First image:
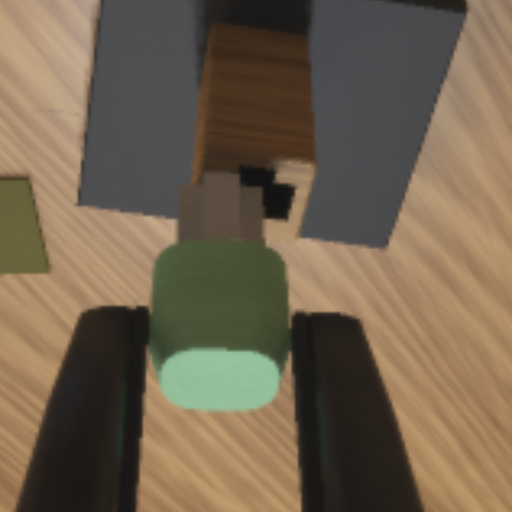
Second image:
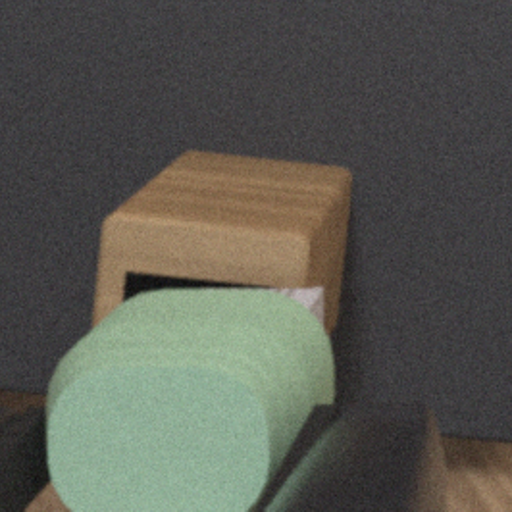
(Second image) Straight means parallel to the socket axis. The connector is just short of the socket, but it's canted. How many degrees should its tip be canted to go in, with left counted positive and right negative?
+2°
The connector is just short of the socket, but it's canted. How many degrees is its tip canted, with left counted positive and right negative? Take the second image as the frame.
-2°
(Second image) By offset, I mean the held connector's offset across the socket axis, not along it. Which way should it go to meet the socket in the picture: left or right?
Left
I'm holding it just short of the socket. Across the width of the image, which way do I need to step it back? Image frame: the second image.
To the left.
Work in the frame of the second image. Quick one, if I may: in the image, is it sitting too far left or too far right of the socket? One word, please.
right
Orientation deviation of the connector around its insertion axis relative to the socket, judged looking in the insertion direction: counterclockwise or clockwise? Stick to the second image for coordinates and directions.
counterclockwise
